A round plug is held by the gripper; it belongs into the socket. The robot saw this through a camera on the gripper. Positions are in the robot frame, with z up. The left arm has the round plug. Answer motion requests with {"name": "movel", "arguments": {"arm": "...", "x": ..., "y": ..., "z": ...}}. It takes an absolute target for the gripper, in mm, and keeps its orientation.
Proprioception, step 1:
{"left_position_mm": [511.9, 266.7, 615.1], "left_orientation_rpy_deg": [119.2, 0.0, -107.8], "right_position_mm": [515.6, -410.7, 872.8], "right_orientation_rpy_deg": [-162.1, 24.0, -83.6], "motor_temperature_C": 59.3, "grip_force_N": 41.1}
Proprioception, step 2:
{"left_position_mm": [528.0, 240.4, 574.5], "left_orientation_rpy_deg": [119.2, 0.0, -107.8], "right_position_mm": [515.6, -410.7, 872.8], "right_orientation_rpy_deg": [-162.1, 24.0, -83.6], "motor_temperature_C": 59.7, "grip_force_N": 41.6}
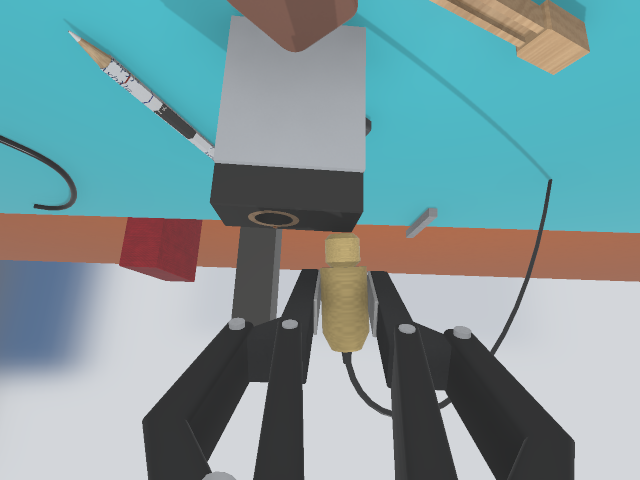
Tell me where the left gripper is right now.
[528.0, 240.4, 574.5]
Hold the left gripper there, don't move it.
{"name": "movel", "arguments": {"arm": "left", "x": 528.0, "y": 240.4, "z": 574.5}}
